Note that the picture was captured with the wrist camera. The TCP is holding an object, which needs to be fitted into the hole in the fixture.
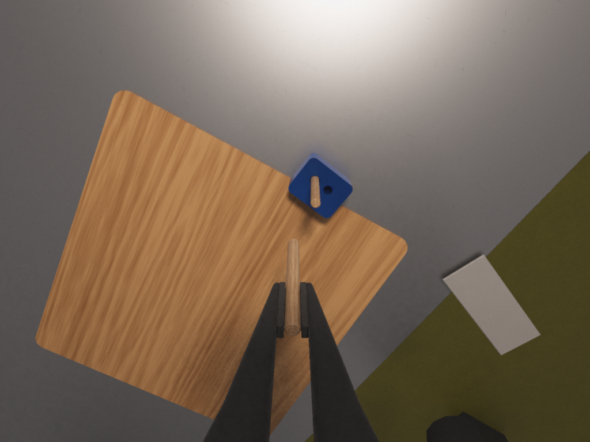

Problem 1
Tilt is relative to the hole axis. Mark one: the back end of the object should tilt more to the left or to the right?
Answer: left

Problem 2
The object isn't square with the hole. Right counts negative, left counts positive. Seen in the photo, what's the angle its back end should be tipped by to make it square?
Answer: 3°

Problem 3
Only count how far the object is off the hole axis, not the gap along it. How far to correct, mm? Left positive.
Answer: -21.9 mm

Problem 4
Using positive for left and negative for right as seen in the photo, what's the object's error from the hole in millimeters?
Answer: +21.9 mm

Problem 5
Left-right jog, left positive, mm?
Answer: -21.9 mm

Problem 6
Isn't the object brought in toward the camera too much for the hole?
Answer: No

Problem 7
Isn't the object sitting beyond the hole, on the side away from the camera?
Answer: Yes
